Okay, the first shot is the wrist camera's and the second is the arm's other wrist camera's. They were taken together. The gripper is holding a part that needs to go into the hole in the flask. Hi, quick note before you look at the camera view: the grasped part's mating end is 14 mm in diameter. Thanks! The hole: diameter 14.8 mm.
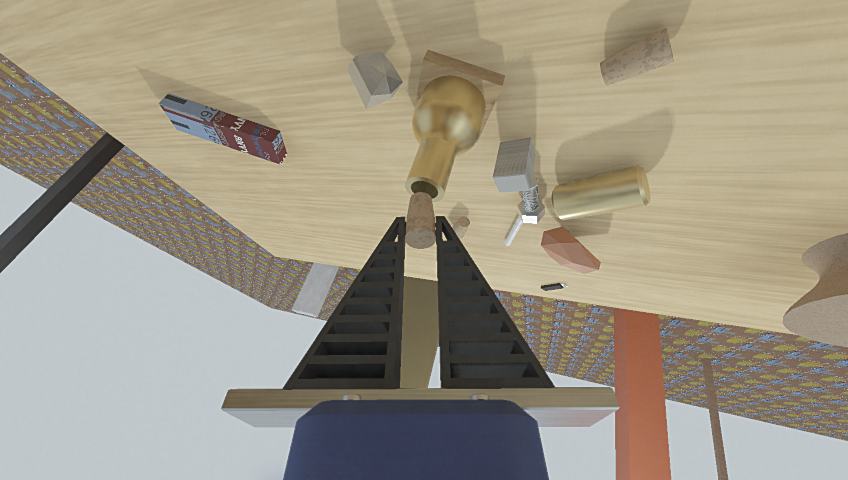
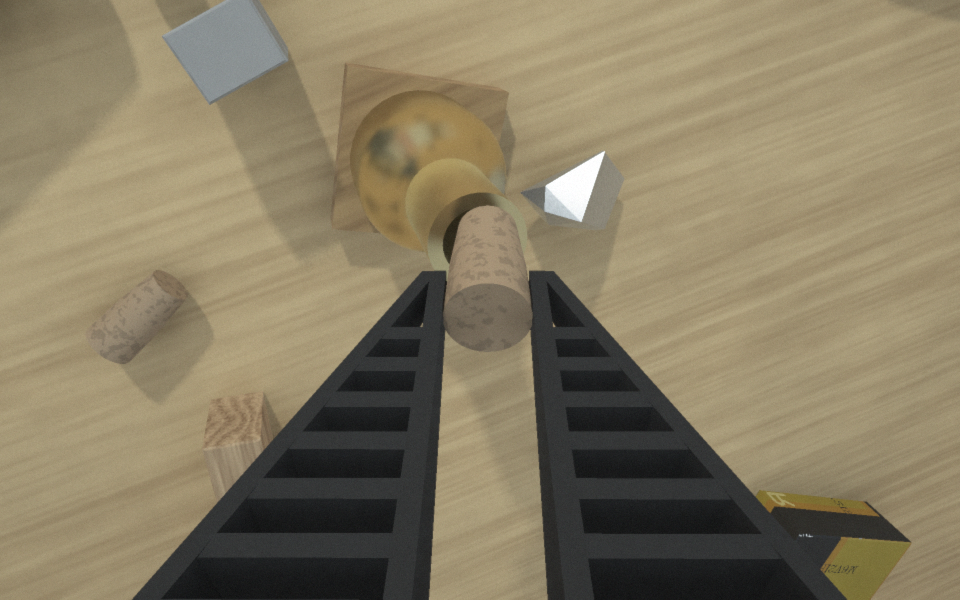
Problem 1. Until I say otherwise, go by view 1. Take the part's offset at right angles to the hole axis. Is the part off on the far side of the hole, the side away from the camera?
Yes
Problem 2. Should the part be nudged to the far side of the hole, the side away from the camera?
No
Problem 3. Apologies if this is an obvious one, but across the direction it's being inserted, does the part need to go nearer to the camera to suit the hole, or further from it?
nearer
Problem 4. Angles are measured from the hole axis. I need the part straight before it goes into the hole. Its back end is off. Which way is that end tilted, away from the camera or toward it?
Toward the camera.
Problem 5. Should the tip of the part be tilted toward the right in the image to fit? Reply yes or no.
yes
